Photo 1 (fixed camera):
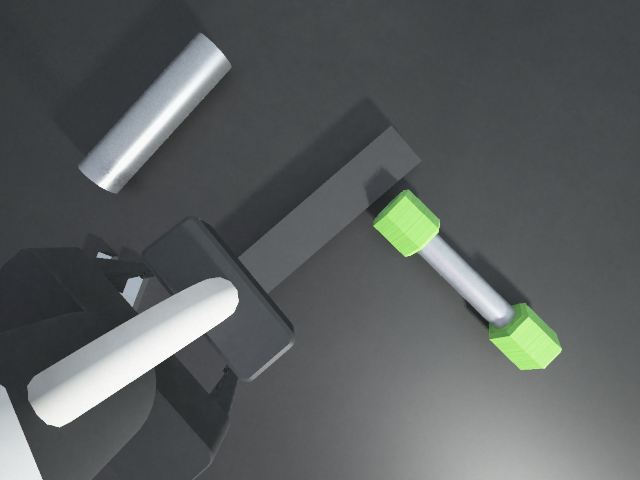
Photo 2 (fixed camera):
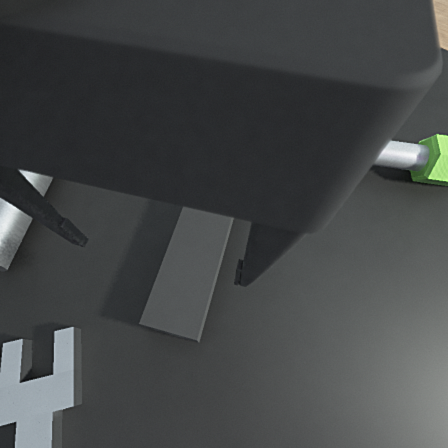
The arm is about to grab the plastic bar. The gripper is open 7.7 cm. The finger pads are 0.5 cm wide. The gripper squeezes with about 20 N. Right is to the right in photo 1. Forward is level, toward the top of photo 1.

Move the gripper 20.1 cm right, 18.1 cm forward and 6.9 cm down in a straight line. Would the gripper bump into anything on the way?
No
